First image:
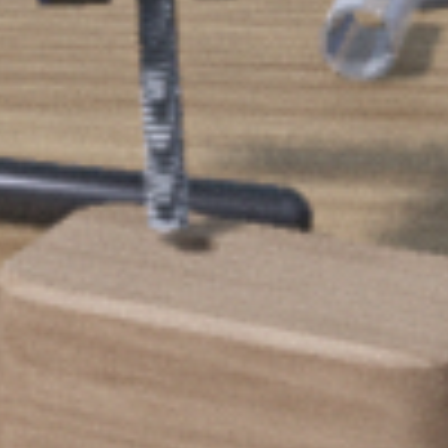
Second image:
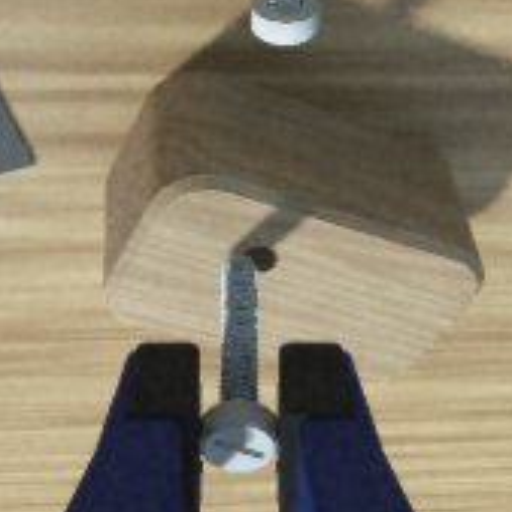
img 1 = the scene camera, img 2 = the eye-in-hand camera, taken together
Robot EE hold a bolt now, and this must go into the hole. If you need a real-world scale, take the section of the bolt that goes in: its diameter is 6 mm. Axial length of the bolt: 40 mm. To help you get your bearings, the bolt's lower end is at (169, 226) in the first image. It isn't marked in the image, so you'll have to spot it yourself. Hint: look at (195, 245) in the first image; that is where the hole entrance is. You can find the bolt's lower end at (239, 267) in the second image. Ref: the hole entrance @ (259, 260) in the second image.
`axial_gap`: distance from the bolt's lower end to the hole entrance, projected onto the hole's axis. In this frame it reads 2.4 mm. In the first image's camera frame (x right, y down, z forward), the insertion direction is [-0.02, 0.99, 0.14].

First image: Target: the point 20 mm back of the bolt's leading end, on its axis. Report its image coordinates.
(160, 82)
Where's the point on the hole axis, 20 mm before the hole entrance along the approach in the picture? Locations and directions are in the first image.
(200, 104)
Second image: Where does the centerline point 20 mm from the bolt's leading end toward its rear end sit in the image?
(239, 350)
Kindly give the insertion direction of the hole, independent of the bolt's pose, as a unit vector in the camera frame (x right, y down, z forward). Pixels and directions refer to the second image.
[-0.08, -0.74, 0.67]
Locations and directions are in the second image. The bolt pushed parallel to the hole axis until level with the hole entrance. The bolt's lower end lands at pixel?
(238, 257)
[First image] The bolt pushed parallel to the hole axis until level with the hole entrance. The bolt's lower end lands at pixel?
(168, 242)
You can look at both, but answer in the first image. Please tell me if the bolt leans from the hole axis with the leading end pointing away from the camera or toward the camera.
Toward
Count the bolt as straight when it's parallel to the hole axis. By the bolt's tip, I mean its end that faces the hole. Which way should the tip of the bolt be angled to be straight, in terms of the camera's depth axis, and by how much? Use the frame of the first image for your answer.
Away from the camera, 6°
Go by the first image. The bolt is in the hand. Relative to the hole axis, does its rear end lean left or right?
Left
